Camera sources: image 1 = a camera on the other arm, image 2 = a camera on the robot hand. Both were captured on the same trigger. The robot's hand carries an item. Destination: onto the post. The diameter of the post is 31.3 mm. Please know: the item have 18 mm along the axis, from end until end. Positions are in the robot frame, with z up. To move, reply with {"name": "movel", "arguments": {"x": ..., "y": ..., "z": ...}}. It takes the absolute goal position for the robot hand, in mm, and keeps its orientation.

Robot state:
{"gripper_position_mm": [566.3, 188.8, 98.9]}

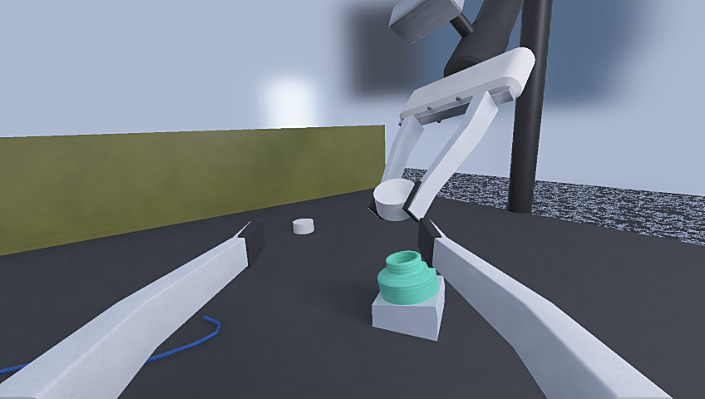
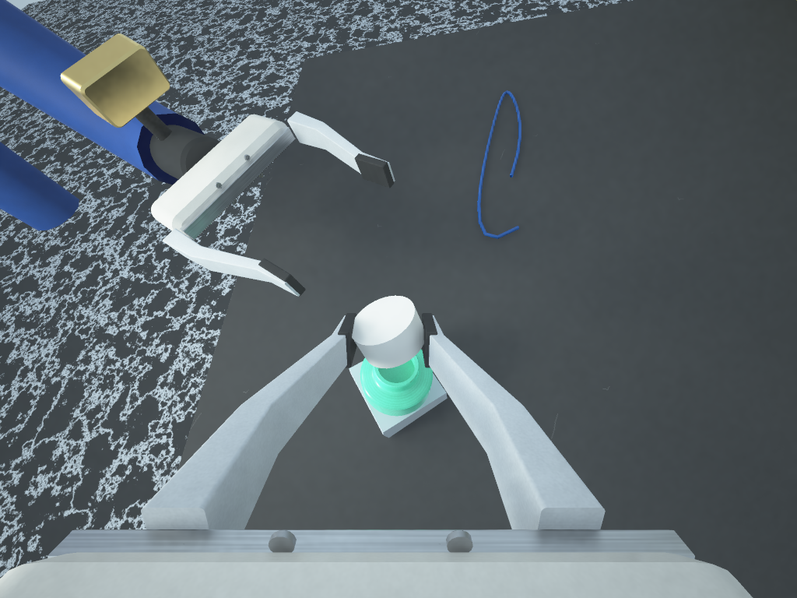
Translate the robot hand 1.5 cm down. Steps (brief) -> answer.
Now at [566.3, 188.8, 98.9]
Move by [0.0, 0.0, -15.0]
x: 566.3 + 0.0 = 566.3
y: 188.8 + 0.0 = 188.8
z: 98.9 - 15.0 = 83.9
So: {"name": "movel", "arguments": {"x": 566.3, "y": 188.8, "z": 83.9}}
